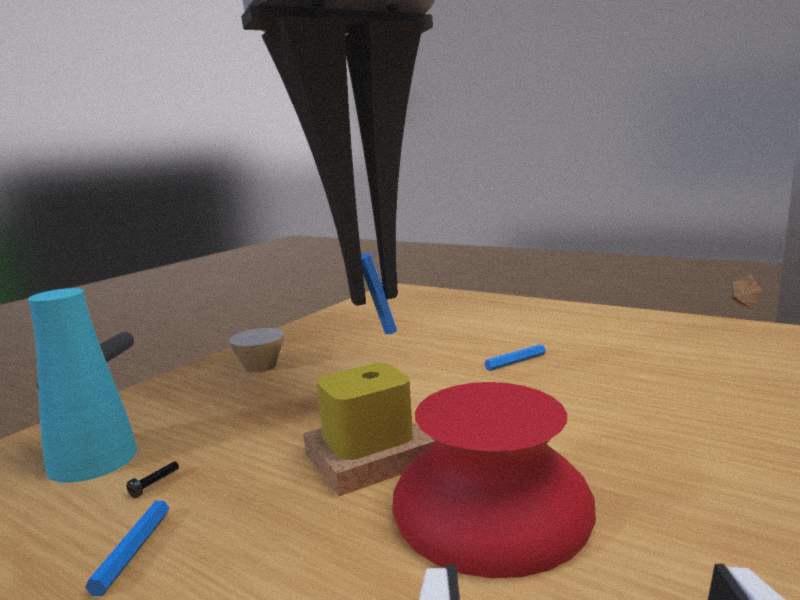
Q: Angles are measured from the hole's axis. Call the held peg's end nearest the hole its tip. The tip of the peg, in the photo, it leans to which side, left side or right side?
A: right
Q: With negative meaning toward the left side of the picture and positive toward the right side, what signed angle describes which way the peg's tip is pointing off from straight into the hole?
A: +14.4°
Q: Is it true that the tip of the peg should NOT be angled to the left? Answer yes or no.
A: no
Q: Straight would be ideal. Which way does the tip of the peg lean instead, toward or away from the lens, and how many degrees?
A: Away from the lens, 8.2°
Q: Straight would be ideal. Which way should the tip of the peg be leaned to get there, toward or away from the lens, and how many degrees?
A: Toward the lens, 8.2°
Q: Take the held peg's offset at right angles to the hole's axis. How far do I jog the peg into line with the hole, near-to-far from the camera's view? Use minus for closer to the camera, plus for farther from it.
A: -42.9 mm
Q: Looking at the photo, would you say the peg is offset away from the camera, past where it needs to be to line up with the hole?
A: Yes
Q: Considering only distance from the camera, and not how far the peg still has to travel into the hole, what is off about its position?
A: It is too far from the camera
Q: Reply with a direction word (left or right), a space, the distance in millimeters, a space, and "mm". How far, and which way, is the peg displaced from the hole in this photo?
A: right 10.7 mm
